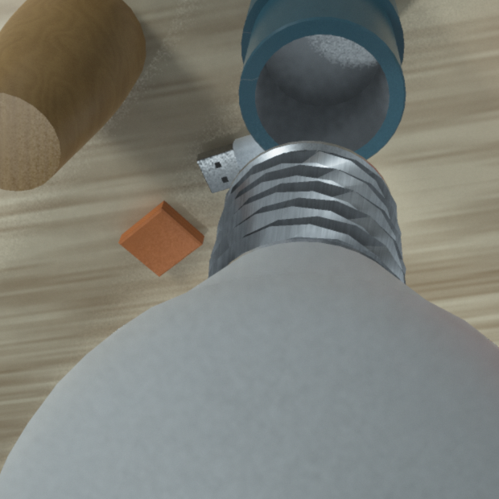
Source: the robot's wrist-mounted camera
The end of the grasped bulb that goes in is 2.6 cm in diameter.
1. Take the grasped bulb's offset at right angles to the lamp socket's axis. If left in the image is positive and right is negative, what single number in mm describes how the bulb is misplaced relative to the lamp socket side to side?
+1.7 mm
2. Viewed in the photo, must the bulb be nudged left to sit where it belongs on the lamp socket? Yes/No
No
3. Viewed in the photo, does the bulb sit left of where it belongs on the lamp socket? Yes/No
Yes
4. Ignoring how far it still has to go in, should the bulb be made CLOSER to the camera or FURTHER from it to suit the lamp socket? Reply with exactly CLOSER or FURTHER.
FURTHER
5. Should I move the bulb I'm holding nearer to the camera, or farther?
I should move it farther.
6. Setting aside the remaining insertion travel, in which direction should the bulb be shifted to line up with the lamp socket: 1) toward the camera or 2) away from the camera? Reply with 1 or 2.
2
